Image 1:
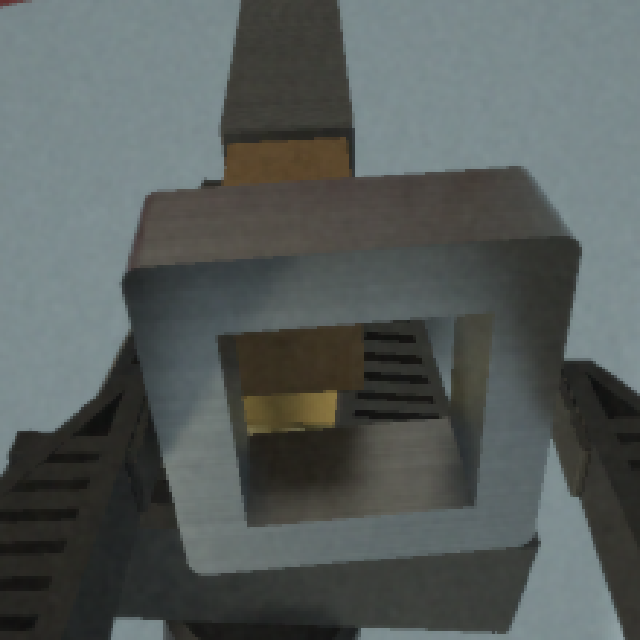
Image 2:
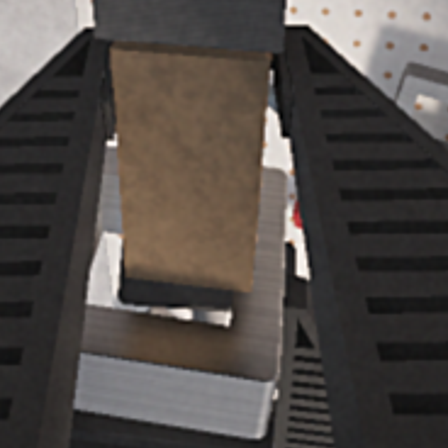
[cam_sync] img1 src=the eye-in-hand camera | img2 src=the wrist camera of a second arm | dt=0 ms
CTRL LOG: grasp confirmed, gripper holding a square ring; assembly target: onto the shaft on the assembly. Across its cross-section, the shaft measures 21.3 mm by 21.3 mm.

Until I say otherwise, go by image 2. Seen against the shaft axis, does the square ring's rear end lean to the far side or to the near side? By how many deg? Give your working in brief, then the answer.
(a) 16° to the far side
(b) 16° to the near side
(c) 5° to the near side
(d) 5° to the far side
Leading end at (157, 240)
10 mm back along its center line: (156, 273)
If it were straight, that would be at (158, 277)
The difference has a component of 3.4 px to the far side
At about 3.99 px/mm, that's 3.4 / 3.99 = 0.9 mm
Its rear end leans asin(0.9 / 10) = 5° that way, so its leading end points to the near side
=> d

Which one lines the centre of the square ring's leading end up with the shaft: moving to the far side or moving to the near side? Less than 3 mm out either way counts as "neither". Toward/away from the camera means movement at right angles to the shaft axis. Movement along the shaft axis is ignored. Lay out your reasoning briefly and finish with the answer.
Leading end at (157, 240), shaft at (196, 245)
Gap along the axis ≈ 3.2 mm
Pushed straight on, it lands at (157, 228)
Its miss has a component of 18.0 px to the far side
Scale that way ≈ 4.01 px/mm
Offset = 18.0 / 4.01 = 4.5 mm
=> near side

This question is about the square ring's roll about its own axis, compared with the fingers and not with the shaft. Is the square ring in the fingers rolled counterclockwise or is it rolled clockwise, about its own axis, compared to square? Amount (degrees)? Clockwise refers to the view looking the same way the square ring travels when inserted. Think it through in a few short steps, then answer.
Across its leading end, its midline runs from (34, 223) to (284, 259)
Square in the fingers, that would run from (34, 223) to (284, 259)
So it's rolled about 0°
=> 0°

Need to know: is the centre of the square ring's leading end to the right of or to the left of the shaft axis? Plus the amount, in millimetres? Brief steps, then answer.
Leading end at (157, 240), shaft at (196, 245)
Gap along the axis ≈ 3.2 mm
Pushed straight on, it lands at (157, 228)
Its miss has a component of 39.7 px left
Scale that way ≈ 5.42 px/mm
Offset = 39.7 / 5.42 = 7.3 mm
=> 7.3 mm left

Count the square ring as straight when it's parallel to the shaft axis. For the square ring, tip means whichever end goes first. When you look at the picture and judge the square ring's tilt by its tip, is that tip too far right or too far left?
The tip is too far right.

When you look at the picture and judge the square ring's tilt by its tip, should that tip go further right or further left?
The tip should go further left.
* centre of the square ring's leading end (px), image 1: (345, 342)
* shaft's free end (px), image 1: (290, 348)
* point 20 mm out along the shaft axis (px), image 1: (290, 447)
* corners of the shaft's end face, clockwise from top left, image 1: (223, 303), (347, 296), (351, 389), (239, 395)
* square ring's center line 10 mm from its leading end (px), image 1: (352, 385)
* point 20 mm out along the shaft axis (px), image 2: (195, 317)
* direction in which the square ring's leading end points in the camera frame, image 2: [0.04, -0.80, -0.59]
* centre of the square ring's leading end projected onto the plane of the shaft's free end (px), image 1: (344, 328)
